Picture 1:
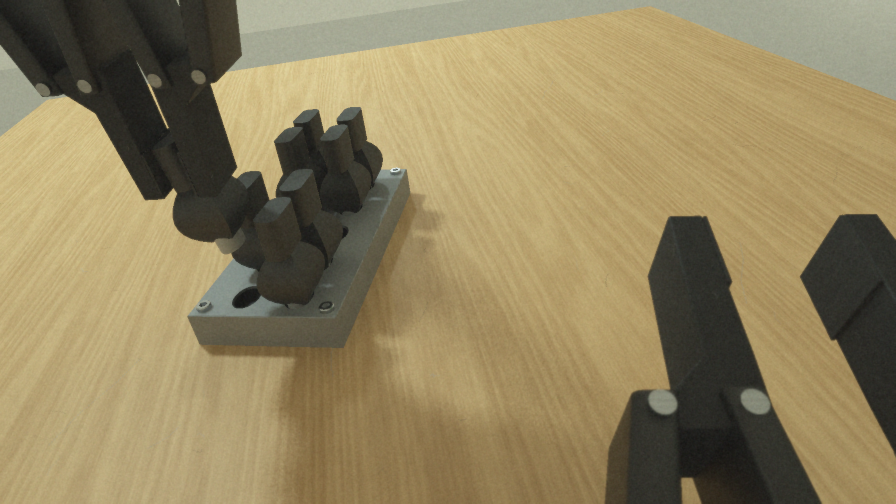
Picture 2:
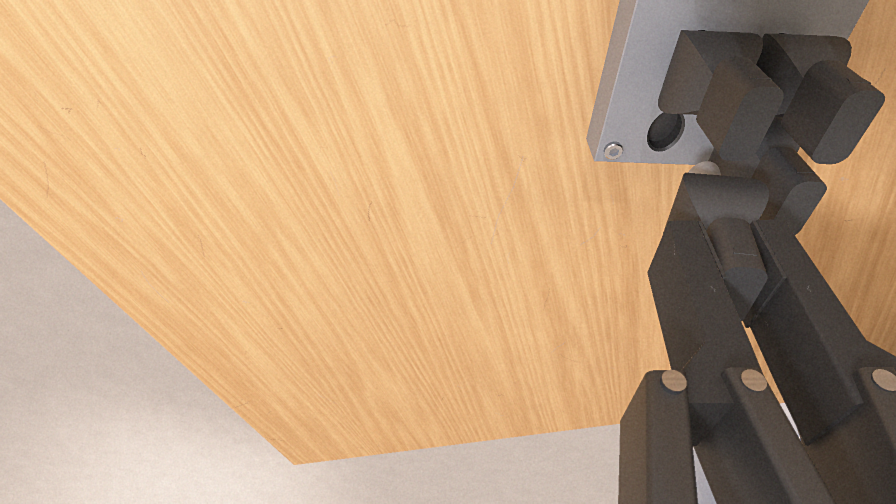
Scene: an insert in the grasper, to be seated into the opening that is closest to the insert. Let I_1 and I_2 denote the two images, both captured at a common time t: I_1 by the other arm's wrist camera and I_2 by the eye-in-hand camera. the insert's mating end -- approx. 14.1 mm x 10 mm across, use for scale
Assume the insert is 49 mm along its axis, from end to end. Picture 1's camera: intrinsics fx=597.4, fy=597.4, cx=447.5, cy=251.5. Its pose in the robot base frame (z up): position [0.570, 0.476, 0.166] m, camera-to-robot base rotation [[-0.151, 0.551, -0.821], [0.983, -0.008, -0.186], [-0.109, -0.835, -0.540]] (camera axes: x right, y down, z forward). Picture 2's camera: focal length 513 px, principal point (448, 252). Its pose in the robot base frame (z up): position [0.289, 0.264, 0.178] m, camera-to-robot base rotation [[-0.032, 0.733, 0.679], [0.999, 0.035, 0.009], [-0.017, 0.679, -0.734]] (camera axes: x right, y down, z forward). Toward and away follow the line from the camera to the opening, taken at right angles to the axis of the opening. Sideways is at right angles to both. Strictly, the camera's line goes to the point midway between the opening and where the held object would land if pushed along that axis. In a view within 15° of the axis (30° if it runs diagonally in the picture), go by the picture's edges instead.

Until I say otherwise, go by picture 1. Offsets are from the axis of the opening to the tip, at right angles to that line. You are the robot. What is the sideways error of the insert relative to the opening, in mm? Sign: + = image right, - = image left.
+2.1 mm
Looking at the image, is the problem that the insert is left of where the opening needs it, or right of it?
It's right of it.
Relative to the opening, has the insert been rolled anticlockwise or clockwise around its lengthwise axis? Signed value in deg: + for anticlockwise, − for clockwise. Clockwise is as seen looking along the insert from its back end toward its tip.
3
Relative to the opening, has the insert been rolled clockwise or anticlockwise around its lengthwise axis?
Anticlockwise
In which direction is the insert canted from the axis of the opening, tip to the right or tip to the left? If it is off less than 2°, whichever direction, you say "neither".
Right
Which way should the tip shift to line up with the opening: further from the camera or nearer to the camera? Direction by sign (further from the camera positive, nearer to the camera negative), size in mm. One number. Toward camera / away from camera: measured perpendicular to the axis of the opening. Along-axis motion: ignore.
2.5
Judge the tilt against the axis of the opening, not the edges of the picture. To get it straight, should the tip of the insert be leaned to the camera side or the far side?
Lean it 5° to the far side.
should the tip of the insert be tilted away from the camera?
yes
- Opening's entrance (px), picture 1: (247, 297)
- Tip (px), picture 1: (233, 245)
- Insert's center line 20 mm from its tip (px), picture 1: (210, 204)
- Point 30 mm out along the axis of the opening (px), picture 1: (226, 239)
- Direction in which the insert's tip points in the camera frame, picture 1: [0.28, 0.81, 0.52]
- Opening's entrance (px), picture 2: (665, 131)
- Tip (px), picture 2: (701, 179)
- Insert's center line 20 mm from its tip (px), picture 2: (712, 220)
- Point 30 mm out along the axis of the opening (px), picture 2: (694, 180)
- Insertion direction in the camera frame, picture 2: [0.02, -0.68, 0.73]
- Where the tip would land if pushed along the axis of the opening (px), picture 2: (673, 133)
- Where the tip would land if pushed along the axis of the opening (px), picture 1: (252, 298)
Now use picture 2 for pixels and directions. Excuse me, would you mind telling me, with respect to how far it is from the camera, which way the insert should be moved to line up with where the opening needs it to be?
Nearer the camera
